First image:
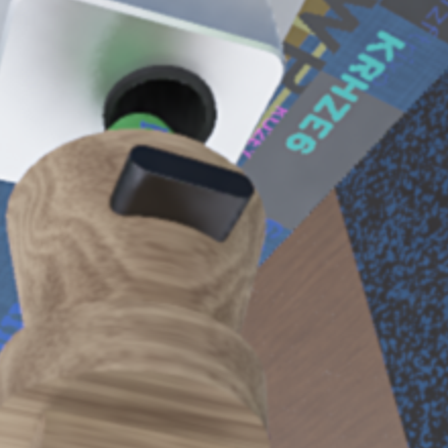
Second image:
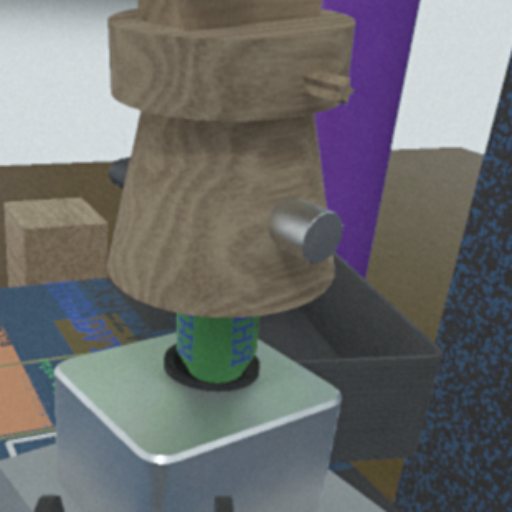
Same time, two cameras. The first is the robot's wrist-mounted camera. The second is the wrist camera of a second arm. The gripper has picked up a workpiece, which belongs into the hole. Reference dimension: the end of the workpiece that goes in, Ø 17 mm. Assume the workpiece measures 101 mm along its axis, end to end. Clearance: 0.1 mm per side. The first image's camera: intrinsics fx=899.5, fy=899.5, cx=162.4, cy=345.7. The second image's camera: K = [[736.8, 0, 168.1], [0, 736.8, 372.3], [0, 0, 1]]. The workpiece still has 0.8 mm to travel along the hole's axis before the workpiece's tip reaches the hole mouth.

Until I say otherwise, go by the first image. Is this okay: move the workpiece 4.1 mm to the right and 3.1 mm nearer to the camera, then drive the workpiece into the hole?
No. Tilt the workpiece's tail end 5 deg to the right, pivoting on its tip. Then make that move, and slide it straight in.
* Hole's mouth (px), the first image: [160, 120]
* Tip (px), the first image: [140, 138]
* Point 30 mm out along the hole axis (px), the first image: [174, 236]
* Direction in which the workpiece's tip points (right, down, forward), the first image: [0.01, -0.79, 0.61]
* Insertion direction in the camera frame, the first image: [-0.08, -0.79, 0.60]
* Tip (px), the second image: [215, 367]
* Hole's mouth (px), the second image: [212, 359]
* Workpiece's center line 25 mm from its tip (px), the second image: [220, 260]
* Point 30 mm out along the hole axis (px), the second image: [224, 228]
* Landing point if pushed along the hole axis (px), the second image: [215, 371]
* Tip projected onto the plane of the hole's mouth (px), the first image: [140, 135]
